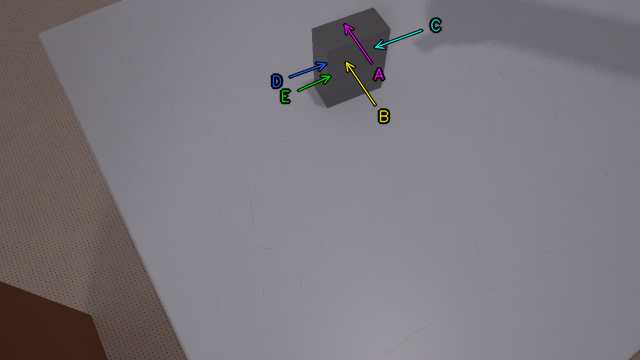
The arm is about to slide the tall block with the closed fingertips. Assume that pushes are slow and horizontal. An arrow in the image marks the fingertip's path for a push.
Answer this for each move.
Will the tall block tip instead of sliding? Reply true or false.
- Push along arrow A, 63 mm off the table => true
